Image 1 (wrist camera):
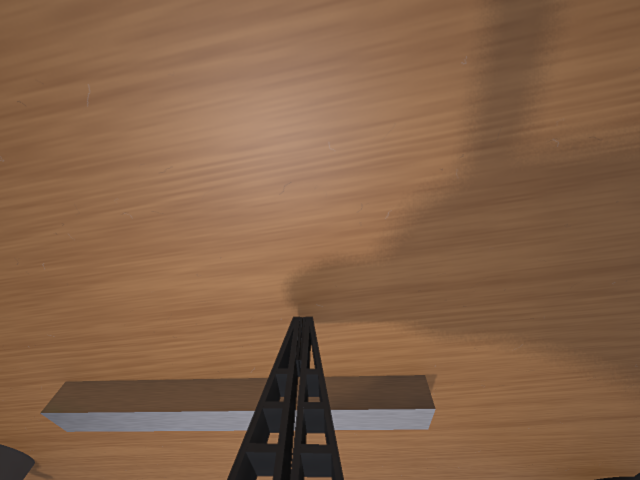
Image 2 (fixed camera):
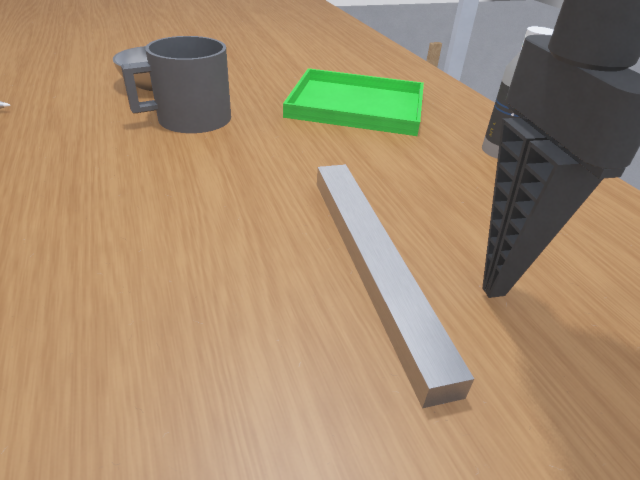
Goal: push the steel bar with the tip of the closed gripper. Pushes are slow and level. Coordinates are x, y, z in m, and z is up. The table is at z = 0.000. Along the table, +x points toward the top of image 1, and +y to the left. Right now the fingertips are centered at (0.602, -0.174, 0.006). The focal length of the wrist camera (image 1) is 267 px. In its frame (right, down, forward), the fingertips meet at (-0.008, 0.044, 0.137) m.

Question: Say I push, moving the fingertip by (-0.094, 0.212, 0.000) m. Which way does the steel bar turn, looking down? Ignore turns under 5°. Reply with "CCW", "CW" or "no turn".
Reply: no turn

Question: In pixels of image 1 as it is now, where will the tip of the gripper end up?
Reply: (16, 403)
